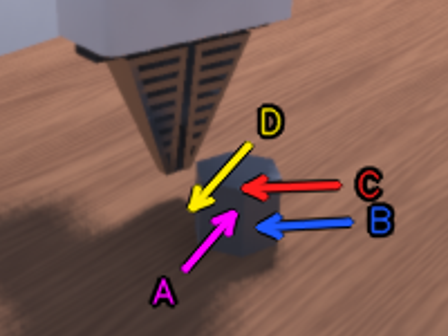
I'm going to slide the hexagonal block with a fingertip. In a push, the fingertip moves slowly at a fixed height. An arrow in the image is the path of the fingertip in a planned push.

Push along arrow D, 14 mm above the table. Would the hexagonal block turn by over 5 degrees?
Yes
